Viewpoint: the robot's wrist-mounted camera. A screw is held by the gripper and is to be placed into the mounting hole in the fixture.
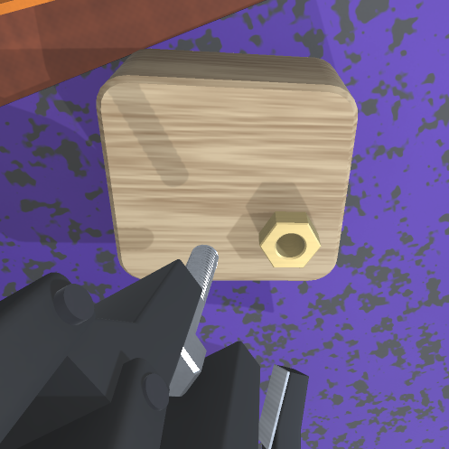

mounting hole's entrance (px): (290, 246)
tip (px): (204, 256)
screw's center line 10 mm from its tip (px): (198, 274)
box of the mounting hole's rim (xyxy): [276, 234, 304, 258]
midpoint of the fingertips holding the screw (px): (174, 340)
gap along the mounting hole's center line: 5 mm
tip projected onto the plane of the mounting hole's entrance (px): (206, 245)

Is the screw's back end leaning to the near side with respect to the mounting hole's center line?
yes

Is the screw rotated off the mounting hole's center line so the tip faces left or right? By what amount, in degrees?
right, 5°

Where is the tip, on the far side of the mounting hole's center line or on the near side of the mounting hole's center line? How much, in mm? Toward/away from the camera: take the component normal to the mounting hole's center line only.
near side, 1 mm
